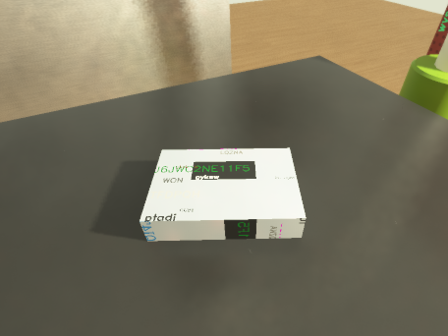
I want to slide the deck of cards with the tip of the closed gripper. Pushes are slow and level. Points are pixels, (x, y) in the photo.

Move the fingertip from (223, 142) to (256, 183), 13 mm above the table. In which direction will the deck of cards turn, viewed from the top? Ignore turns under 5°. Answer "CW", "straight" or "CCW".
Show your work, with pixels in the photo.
In the photo, it goes mostly down.
The center of mass is at (225, 190).
The push's line passes right of the center of mass.
Pushing down, right of the center of mass, turns it clockwise.
Answer: CW
